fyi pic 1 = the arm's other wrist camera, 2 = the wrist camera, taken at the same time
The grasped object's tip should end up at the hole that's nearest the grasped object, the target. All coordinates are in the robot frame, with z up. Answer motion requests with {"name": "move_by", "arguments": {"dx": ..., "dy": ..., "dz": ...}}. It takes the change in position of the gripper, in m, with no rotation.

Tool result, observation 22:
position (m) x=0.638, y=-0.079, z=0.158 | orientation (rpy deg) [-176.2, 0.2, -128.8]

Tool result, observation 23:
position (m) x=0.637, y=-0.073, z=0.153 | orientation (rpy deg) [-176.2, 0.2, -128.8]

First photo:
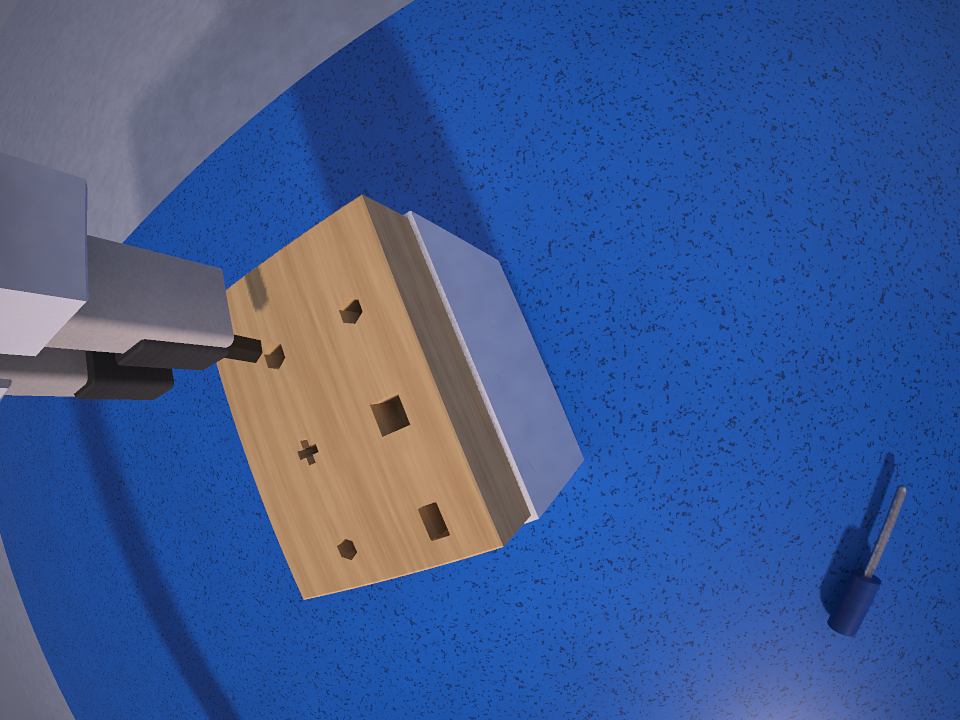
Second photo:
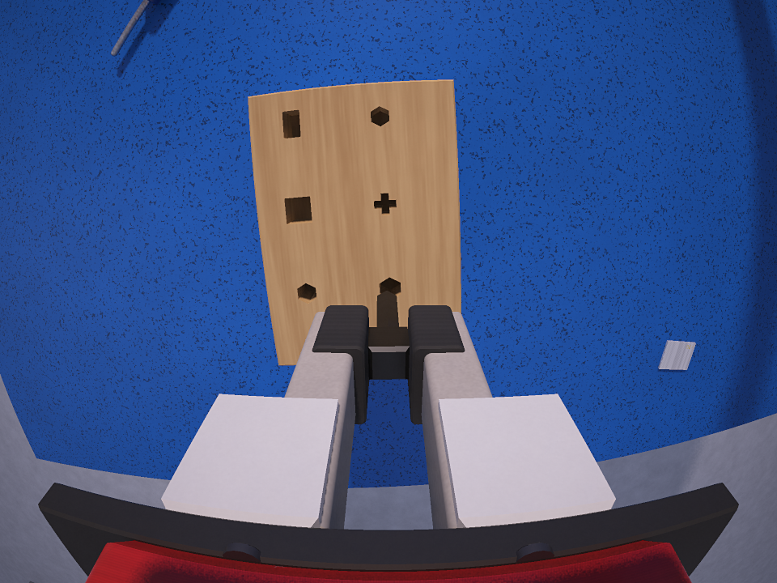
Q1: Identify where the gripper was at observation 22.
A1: x=0.638, y=-0.079, z=0.158
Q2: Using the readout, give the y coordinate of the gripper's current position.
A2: -0.073 m
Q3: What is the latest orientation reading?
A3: [-176.2, 0.2, -128.8]
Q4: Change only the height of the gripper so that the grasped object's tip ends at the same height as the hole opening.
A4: {"name": "move_by", "arguments": {"dx": 0.000, "dy": 0.000, "dz": -0.009}}
